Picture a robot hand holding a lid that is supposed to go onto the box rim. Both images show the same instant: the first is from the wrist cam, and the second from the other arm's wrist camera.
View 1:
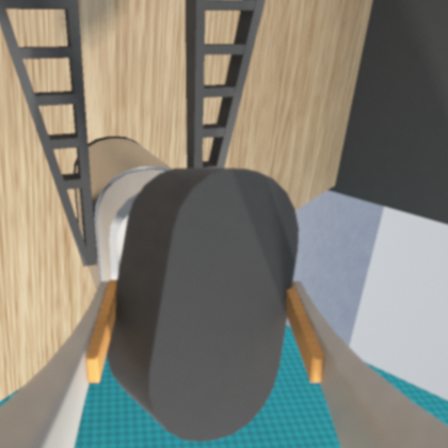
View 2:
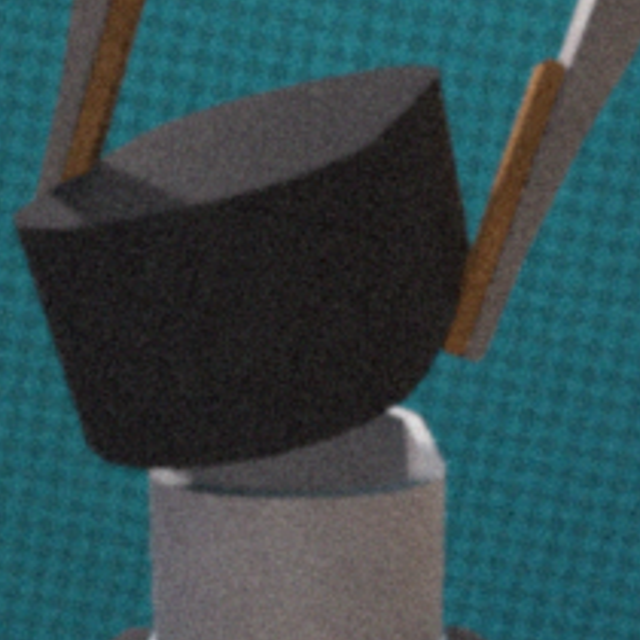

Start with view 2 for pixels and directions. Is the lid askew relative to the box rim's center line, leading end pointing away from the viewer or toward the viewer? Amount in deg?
11 deg away
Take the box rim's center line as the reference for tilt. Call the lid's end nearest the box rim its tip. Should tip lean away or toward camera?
toward
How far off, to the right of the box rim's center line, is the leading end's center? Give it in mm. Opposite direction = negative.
-0.1
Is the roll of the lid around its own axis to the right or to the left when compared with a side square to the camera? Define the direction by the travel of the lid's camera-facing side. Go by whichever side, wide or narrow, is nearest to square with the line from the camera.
left
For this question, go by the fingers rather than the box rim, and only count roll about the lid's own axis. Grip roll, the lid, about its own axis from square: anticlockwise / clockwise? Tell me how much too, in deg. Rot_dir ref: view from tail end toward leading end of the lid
11 deg clockwise
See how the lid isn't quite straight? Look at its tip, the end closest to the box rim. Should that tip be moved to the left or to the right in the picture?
Left
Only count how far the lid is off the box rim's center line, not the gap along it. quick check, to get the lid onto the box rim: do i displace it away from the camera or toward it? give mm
away from the camera, 4.5 mm
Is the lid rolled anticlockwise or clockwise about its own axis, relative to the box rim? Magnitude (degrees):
18 deg clockwise
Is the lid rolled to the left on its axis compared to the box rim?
yes
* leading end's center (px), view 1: (178, 283)
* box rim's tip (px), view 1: (166, 280)
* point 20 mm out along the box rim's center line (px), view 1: (188, 313)
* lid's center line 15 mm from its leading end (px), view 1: (209, 295)
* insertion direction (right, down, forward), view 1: [-0.32, -0.28, 0.91]
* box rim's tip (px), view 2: (297, 440)
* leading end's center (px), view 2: (295, 346)
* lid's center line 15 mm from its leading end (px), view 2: (263, 216)
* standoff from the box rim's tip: 11.7 mm
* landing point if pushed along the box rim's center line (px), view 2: (296, 448)
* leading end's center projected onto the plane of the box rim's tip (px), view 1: (166, 266)
